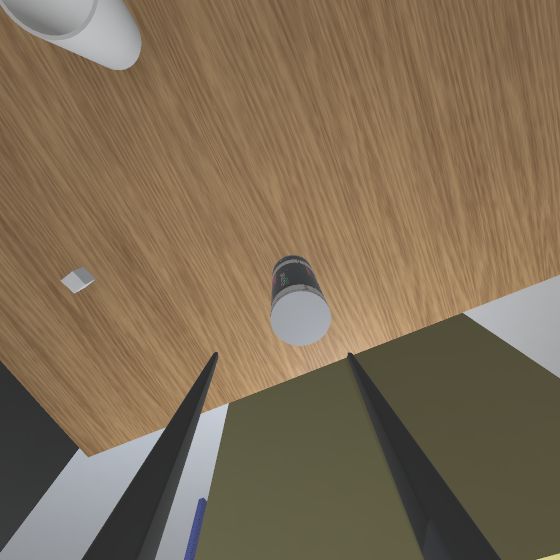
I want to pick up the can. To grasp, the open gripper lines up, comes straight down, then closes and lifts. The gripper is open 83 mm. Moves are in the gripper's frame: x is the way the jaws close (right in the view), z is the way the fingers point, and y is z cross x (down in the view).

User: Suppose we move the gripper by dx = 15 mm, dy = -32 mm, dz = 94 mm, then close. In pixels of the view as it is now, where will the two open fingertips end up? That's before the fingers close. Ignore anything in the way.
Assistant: [252, 267] and [342, 267]

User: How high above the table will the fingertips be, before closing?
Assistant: 106 mm

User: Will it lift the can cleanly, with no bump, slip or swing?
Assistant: No

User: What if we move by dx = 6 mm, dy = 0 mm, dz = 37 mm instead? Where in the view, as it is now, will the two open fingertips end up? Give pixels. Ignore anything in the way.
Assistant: [235, 327] and [343, 327]

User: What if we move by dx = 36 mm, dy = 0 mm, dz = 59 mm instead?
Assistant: [274, 314] and [372, 315]

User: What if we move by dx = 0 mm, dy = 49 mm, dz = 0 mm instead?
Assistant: [222, 416] and [341, 415]

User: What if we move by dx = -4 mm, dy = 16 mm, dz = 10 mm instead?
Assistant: [216, 366] and [336, 366]
